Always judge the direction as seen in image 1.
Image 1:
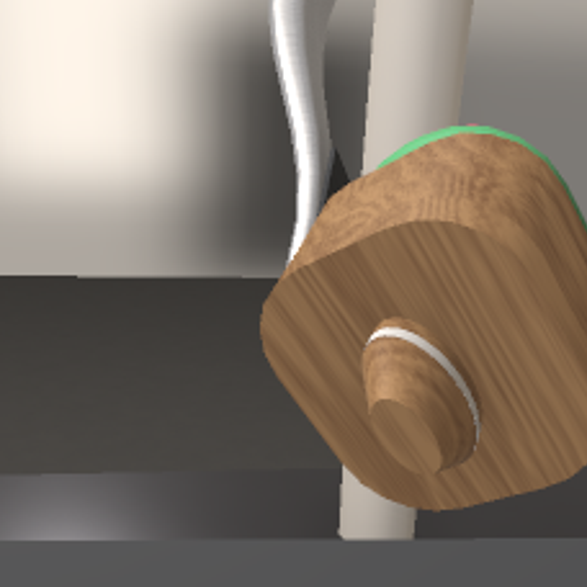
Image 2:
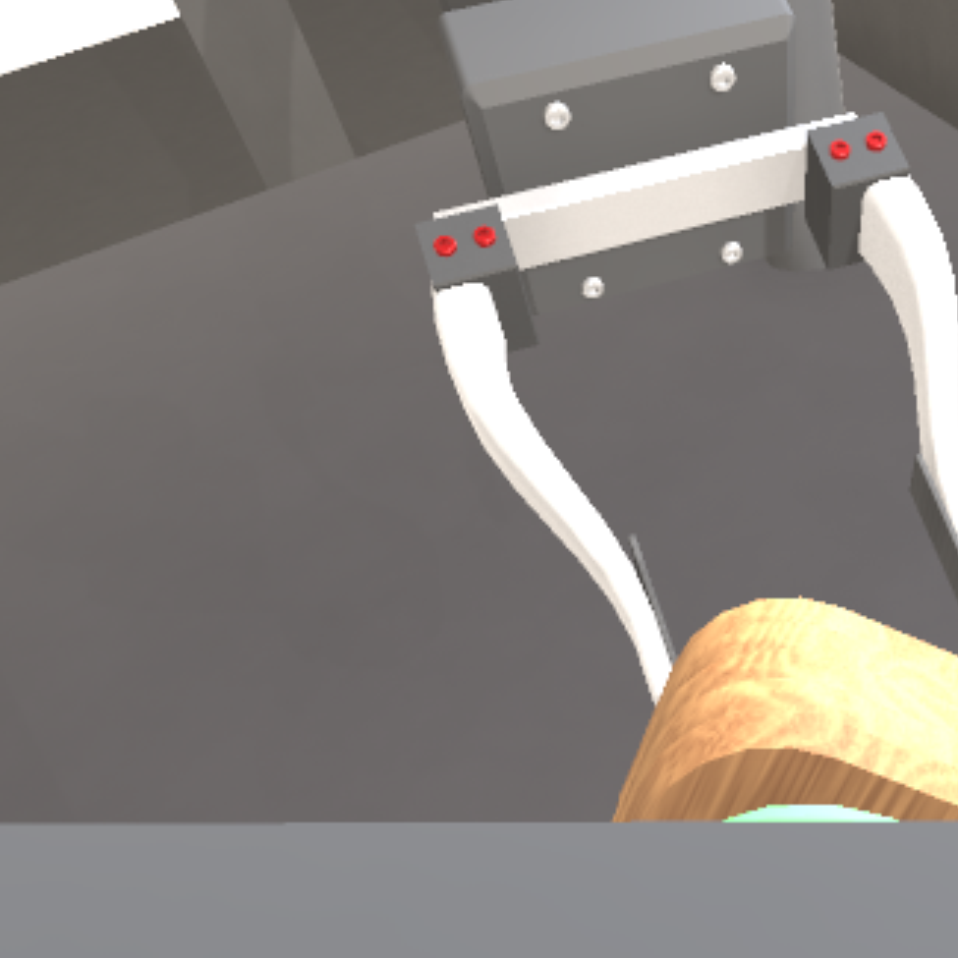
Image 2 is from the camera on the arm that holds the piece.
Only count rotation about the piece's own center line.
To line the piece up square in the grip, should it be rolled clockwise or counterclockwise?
clockwise
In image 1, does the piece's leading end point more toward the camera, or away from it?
toward
